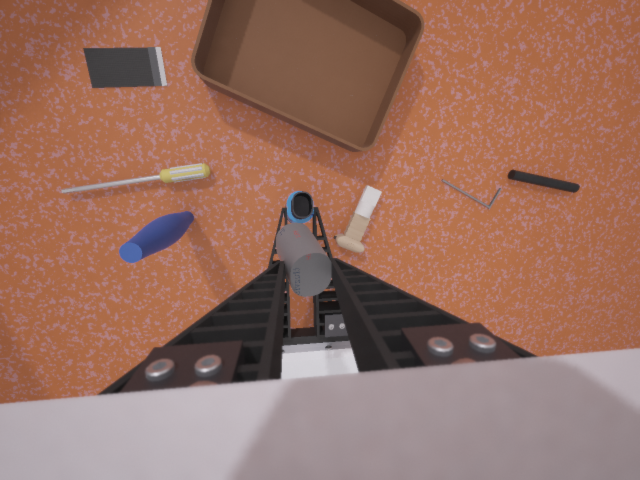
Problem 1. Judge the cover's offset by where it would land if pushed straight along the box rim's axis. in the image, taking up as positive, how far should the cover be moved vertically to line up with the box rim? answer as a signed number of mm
+22.5 mm

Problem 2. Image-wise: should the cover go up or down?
Up

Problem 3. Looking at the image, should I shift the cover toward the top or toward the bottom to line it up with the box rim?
Shift it toward the top of the image.

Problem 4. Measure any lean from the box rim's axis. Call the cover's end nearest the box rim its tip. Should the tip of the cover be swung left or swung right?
It should be swung right.

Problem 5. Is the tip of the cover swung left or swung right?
It's swung left.

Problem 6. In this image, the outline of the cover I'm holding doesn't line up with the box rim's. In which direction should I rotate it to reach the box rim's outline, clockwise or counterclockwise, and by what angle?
Clockwise, 3°.

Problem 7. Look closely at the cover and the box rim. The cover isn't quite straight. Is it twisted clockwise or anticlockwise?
anticlockwise

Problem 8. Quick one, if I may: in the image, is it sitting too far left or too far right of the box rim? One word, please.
left

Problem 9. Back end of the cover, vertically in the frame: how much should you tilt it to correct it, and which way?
26°, up
